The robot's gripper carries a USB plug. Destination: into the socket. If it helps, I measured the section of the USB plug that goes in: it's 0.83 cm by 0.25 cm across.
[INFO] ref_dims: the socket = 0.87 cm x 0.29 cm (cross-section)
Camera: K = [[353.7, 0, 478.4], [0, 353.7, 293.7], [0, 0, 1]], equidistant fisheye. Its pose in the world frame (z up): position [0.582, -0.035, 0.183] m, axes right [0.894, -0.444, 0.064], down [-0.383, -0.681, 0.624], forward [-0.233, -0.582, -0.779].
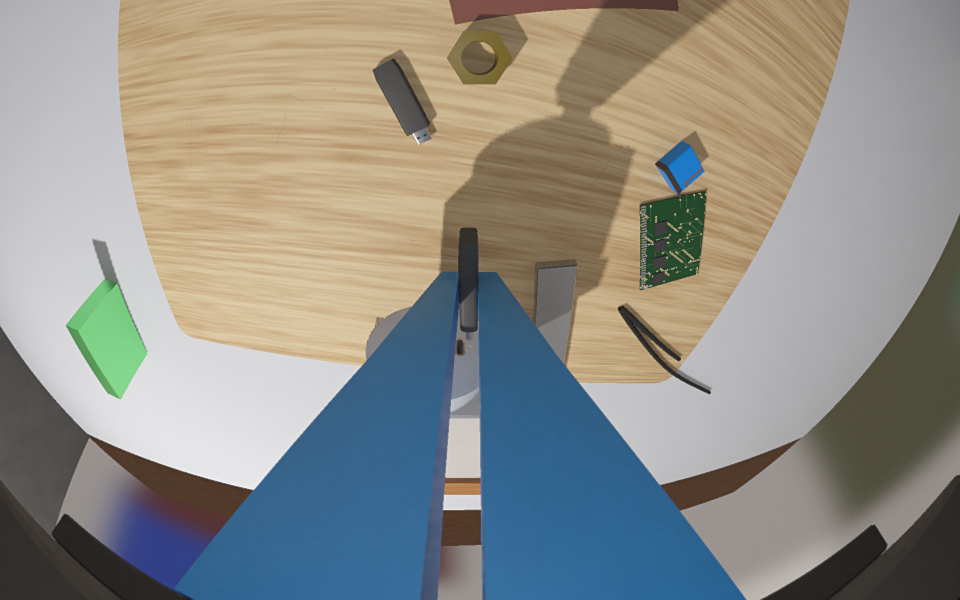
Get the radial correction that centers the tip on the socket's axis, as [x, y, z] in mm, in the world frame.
[-2.8, 1.8, 1.3]

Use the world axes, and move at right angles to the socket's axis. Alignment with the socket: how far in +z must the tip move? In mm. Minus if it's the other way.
1.3

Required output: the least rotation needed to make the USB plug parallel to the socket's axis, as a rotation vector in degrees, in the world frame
[-1, 1, -6]

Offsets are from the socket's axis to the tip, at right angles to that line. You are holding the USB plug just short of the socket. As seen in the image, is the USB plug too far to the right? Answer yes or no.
Yes

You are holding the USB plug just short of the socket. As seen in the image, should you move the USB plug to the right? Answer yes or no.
No

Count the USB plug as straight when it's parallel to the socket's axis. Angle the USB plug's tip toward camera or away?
toward

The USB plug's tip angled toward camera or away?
away
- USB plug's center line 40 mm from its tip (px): (468, 250)
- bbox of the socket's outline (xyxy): [456, 339, 463, 354]
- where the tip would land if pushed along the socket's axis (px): (467, 345)

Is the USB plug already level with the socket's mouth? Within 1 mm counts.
no
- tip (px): (469, 333)
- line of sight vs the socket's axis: 43 deg

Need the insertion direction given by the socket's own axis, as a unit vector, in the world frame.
[-0.55, -0.84, 0.00]

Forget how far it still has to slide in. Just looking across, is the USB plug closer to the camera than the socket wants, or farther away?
farther away

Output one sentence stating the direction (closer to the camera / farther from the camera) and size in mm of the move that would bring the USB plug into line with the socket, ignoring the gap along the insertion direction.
Move it 1.7 mm closer to the camera.
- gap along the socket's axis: 7.1 mm
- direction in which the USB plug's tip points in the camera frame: [-0.01, 0.77, 0.64]
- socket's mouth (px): (460, 347)
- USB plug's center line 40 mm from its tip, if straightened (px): (481, 249)
